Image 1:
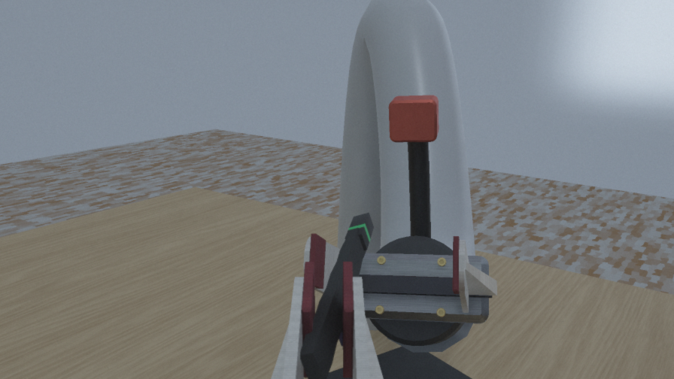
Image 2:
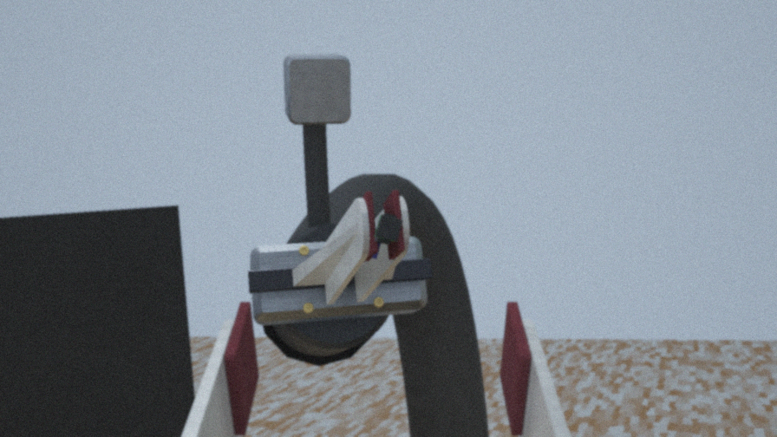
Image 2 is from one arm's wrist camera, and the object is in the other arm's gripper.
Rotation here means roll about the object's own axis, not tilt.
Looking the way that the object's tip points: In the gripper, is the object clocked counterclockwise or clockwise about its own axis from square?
Counterclockwise
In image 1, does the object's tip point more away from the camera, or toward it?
Away
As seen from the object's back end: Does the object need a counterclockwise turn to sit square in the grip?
No
